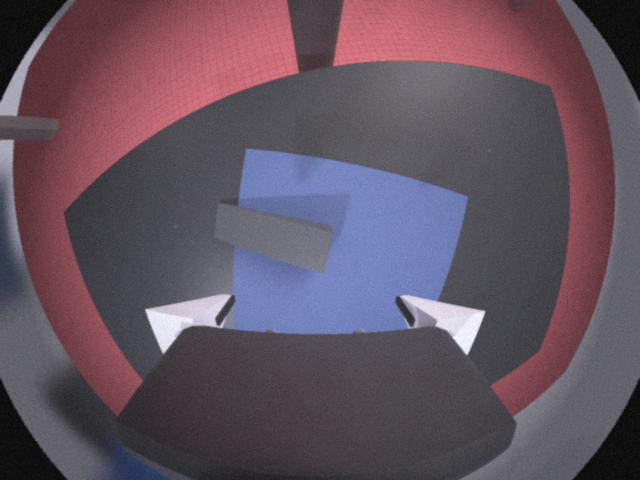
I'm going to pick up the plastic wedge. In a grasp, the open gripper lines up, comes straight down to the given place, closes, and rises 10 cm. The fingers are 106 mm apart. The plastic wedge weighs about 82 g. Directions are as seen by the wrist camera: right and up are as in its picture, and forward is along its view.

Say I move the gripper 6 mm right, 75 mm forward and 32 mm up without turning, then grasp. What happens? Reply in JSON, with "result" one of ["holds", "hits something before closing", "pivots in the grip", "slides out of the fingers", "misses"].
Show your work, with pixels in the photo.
Open fingertips: (268, 246) and (376, 247)
Their height above the table: 12 mm
Way in: a finger hits the plastic wedge at (266, 251).
Answer: {"result": "hits something before closing"}

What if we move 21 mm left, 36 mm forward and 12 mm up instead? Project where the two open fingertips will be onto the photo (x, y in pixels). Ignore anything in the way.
(228, 271) and (356, 274)

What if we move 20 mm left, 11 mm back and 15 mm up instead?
(199, 276) and (370, 280)

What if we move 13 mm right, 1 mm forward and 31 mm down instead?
(257, 341) and (408, 338)

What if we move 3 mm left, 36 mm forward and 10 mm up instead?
(247, 274) and (377, 275)

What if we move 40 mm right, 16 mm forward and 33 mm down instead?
(298, 337) and (430, 329)

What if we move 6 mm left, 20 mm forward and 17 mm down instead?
(240, 312) and (378, 314)

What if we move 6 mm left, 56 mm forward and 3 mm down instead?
(252, 285) and (368, 286)

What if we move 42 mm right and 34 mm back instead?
(290, 320) and (476, 306)
